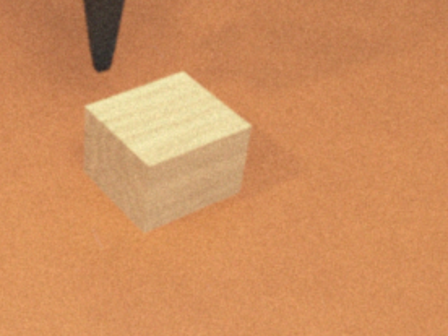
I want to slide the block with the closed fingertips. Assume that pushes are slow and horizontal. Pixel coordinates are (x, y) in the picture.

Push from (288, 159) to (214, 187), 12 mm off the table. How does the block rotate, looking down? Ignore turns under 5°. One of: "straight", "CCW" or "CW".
CW
